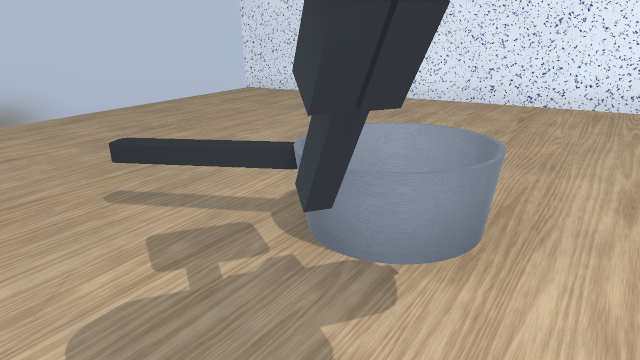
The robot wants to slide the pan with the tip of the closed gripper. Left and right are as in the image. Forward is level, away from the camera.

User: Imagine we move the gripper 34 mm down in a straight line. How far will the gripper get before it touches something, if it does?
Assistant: All the way
